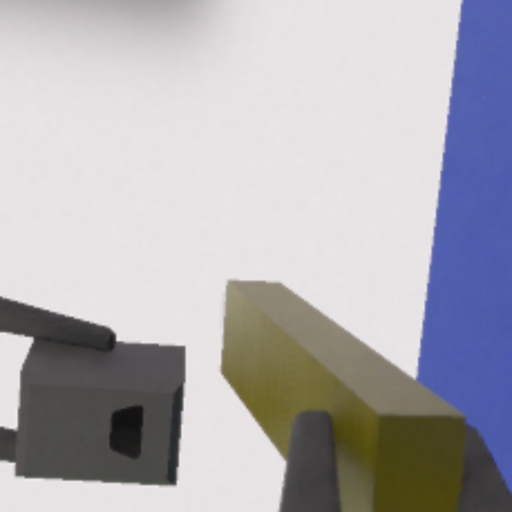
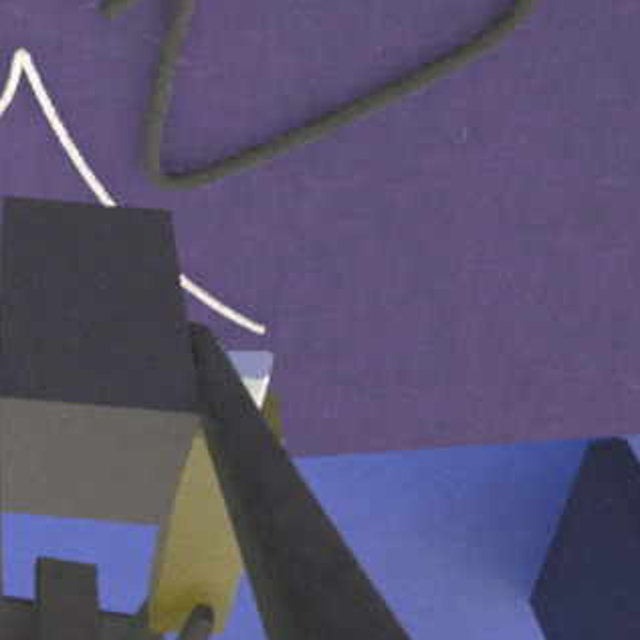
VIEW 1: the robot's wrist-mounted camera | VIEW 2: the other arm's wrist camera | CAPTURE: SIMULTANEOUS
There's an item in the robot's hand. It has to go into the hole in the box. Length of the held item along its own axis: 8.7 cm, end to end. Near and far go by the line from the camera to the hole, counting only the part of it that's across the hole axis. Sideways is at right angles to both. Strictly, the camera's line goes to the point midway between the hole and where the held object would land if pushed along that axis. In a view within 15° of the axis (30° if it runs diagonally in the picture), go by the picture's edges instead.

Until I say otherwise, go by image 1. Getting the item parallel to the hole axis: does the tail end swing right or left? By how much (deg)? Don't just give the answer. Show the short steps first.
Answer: Tip at (234, 311)
50 mm back along its center line: (311, 388)
If it were straight, that would be at (249, 433)
The difference has a component of 60.8 px right
At about 8.65 px/mm, that's 60.8 / 8.65 = 7.0 mm
Its tail end leans asin(7.0 / 50) = 8° that way, so its tip points left
Answer: left, 8 deg
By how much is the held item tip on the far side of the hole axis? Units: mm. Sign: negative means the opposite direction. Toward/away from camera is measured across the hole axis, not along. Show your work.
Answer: Image 1: tip at (234, 311), hole at (126, 431)
Image 2: tip at (243, 364), hole at (70, 384)
Let g be the gap along the axis, d the offset away from image 1's camera, and s the offset to the right in image 1
s ≈ 16.8 mm
In image 1 it looks -20.0 mm out along the axis: 0.37 g + 0.92 d - 0.1 s = -20.0
In image 2 it looks -7.8 mm out along the axis: 0.63 g + 0.11 d - 0.77 s = -7.8
Solving: g = 12.5 mm, d = -24.9 mm
Answer: -24.9
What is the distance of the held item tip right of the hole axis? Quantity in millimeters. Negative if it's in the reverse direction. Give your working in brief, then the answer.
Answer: Tip at (234, 311), hole at (126, 431)
Gap along the axis ≈ 12.5 mm
Pushed straight in, it lands at (231, 290)
Its miss has a component of 100.6 px right
Scale that way ≈ 5.98 px/mm
Offset = 100.6 / 5.98 = 16.8 mm
Answer: +16.8
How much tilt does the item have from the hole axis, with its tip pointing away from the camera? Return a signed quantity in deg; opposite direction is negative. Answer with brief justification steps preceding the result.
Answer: Tip at (234, 311)
50 mm back along its center line: (311, 388)
If it were straight, that would be at (249, 433)
The difference has a component of 43.9 px toward the camera
At about 8.35 px/mm, that's 43.9 / 8.35 = 5.3 mm
Its tail end leans asin(5.3 / 50) = 6° that way, so its tip points away from the camera
Answer: +6
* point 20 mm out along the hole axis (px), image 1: (119, 481)
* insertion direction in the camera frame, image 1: [-0.05, -0.14, 0.99]
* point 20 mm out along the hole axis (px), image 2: (50, 484)
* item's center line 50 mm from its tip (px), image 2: (204, 526)
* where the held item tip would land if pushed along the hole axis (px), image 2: (264, 302)
